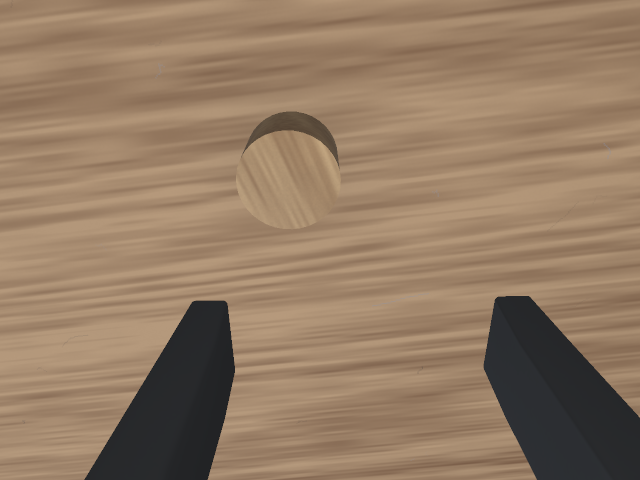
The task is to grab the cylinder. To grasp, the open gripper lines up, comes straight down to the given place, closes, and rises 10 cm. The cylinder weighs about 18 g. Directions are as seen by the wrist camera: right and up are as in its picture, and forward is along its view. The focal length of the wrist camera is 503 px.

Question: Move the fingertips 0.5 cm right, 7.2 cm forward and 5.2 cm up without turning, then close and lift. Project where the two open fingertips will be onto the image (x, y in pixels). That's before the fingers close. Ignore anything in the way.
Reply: [277, 164] and [438, 162]

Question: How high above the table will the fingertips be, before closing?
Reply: 1.3 cm

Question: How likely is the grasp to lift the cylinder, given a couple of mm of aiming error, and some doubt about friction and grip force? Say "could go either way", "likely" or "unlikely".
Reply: unlikely
